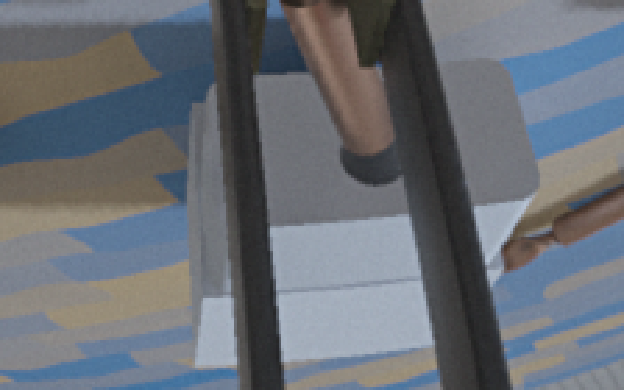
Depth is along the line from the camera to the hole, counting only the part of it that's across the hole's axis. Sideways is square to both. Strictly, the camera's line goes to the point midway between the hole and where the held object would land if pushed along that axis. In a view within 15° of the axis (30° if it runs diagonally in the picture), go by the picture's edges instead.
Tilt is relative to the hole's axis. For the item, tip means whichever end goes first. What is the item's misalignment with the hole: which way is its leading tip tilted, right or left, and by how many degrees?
Right, 20.5 degrees

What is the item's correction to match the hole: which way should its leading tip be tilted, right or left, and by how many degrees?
Left, 20.5 degrees

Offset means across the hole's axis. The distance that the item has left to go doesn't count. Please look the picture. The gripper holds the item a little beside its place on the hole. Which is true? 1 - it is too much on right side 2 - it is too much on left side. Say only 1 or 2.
2

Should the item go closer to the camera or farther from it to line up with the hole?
Farther
